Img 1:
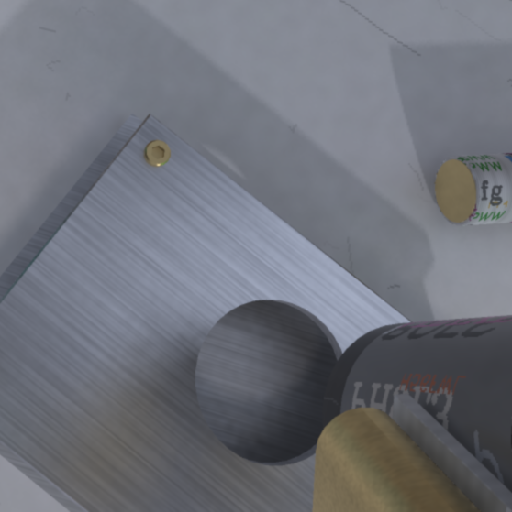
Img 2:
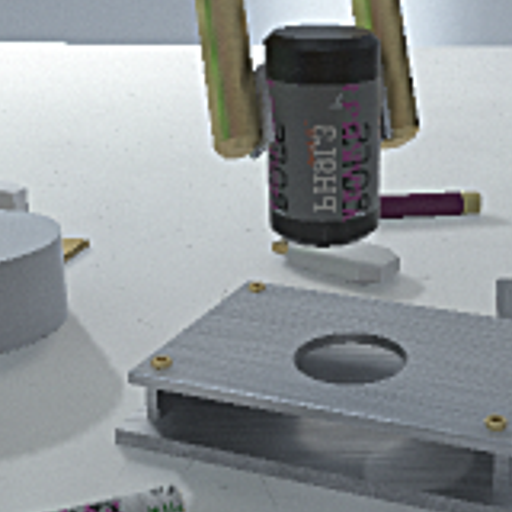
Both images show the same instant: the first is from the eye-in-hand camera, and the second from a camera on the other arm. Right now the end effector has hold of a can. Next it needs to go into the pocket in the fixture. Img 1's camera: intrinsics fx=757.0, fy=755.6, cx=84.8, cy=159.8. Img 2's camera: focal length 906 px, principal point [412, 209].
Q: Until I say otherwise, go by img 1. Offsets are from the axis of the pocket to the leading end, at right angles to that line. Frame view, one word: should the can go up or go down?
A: up
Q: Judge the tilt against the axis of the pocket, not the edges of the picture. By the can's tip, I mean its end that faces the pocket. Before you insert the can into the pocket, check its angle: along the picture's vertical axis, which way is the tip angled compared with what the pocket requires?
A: Down
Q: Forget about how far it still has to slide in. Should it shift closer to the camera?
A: Yes
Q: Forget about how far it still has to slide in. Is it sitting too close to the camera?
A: No
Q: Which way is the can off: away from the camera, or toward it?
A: away
